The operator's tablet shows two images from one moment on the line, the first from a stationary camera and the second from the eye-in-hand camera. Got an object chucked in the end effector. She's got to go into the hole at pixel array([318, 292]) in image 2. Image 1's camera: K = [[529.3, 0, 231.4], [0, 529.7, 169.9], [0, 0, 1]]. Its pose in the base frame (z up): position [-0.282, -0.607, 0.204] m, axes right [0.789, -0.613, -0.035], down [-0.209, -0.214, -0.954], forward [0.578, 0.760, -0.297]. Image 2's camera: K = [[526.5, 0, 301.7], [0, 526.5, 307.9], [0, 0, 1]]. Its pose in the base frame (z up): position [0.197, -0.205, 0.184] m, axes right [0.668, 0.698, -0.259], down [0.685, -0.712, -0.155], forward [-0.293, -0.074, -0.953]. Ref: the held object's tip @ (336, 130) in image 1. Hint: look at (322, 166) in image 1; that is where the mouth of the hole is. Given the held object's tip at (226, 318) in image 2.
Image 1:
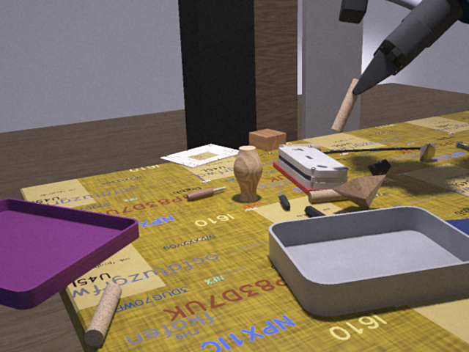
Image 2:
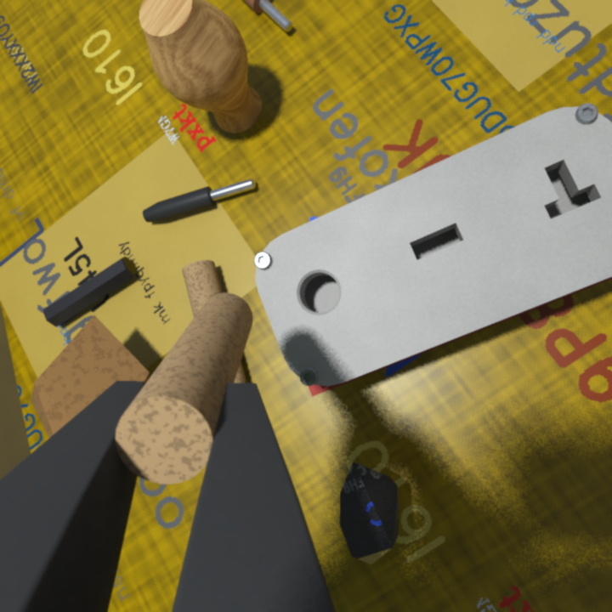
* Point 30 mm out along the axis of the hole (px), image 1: (325, 140)
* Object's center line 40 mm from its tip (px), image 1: (351, 96)
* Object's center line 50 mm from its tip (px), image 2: (179, 411)
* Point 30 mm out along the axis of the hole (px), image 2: (297, 282)
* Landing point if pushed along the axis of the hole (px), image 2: (276, 323)
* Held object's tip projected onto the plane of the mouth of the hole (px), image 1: (331, 170)
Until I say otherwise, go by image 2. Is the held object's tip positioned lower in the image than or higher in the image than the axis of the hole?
Lower
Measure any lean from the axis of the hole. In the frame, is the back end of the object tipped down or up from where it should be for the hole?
down
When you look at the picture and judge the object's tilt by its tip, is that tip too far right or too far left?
The tip is too far left.
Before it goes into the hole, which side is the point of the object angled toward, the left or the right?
It's angled toward the left.
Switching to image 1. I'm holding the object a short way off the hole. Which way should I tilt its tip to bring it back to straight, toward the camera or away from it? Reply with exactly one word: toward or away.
away
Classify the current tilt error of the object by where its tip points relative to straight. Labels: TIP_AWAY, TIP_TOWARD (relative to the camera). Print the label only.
TIP_TOWARD
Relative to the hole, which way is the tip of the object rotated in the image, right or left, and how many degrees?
Left, 17 degrees
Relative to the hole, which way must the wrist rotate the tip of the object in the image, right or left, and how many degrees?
Right, 17 degrees
